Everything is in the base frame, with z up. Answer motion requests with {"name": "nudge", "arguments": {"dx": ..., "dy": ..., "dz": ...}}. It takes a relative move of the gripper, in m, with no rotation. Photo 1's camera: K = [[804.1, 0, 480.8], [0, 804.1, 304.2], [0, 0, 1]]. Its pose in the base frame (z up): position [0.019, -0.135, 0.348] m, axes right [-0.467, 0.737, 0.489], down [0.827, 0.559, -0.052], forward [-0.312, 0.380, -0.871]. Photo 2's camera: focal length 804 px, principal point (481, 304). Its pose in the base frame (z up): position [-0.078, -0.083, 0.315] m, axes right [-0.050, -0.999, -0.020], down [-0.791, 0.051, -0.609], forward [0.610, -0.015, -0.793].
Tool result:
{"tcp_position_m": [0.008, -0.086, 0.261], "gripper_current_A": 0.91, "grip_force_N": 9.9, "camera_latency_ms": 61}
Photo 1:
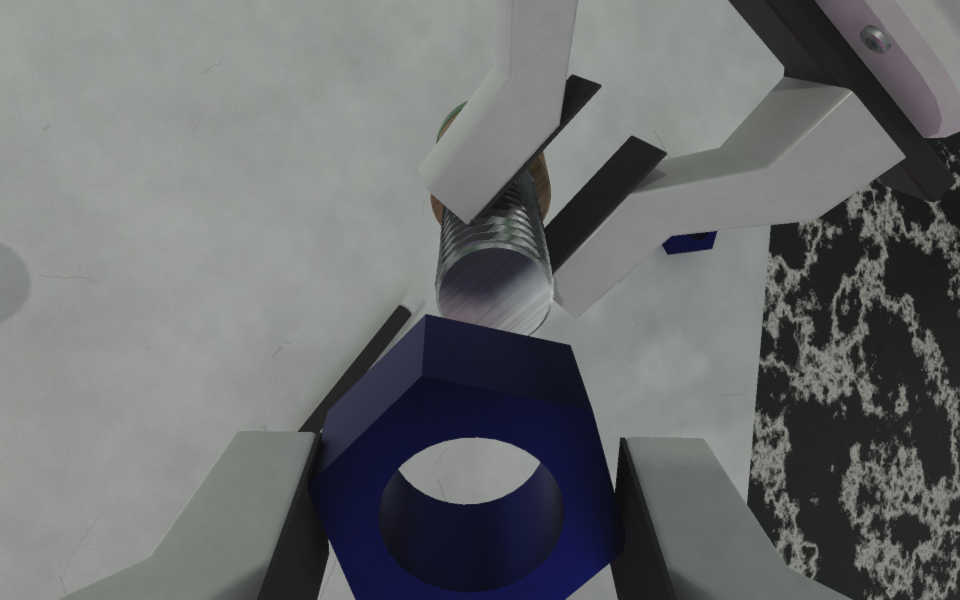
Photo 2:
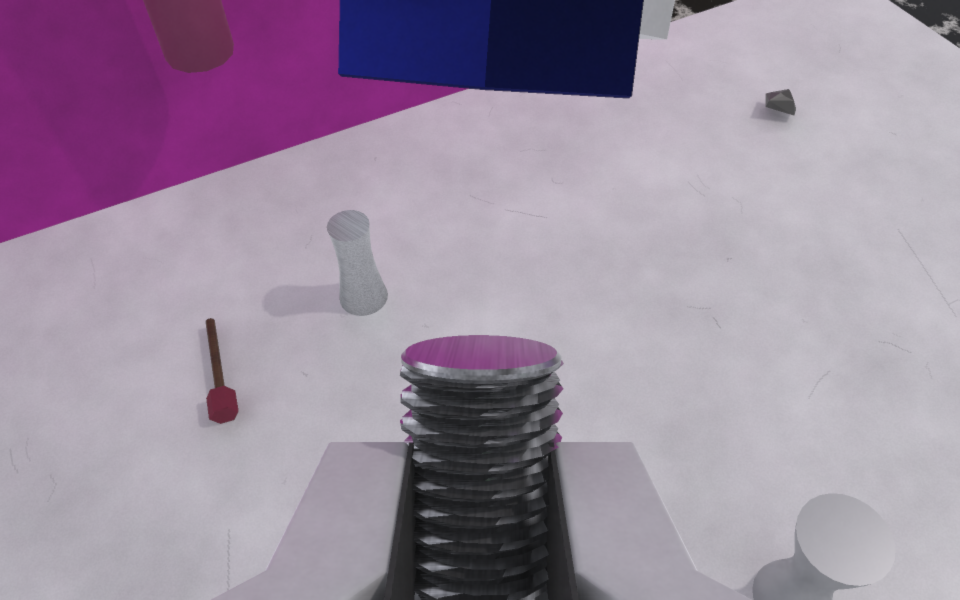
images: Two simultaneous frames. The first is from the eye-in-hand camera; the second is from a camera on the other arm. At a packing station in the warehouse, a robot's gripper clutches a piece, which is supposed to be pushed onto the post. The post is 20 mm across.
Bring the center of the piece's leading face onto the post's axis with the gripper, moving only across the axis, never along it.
{"name": "nudge", "arguments": {"dx": -0.004, "dy": 0.000, "dz": 0.004}}
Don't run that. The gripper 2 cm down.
{"name": "nudge", "arguments": {"dx": 0.000, "dy": 0.000, "dz": -0.020}}
